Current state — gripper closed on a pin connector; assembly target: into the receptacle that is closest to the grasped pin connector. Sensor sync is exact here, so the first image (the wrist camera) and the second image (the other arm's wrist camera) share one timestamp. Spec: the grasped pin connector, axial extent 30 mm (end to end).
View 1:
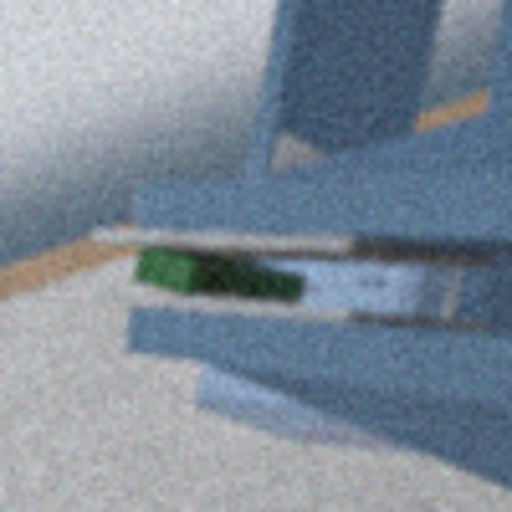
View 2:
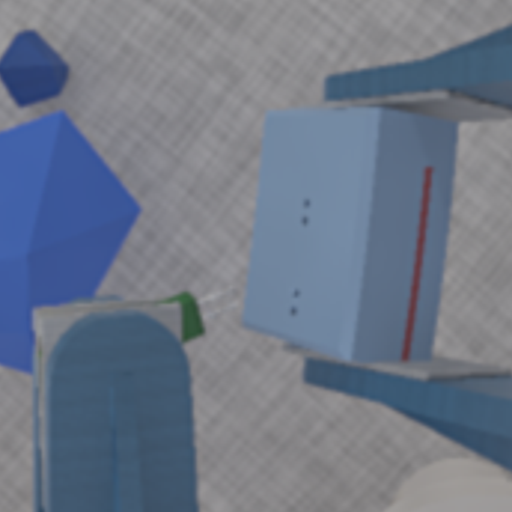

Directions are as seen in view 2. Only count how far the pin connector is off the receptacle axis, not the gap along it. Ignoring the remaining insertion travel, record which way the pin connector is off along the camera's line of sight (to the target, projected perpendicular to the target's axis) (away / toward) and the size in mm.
Away, 3 mm
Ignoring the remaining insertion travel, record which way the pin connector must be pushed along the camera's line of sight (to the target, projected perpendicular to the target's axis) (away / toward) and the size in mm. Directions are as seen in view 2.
Toward, 3 mm
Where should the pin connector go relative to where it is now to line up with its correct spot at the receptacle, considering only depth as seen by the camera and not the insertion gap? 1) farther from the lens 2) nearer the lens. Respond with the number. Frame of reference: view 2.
2
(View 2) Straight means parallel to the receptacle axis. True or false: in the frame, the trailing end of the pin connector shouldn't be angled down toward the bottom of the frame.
True
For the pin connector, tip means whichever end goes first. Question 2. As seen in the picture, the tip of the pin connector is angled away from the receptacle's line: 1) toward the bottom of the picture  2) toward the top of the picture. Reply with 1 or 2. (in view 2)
2
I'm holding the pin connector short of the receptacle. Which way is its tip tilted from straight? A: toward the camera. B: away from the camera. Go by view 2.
A
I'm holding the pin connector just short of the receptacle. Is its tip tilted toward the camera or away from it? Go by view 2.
Toward the camera.
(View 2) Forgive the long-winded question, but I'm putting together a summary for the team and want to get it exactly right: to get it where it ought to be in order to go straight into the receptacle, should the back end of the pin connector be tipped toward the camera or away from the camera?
Toward
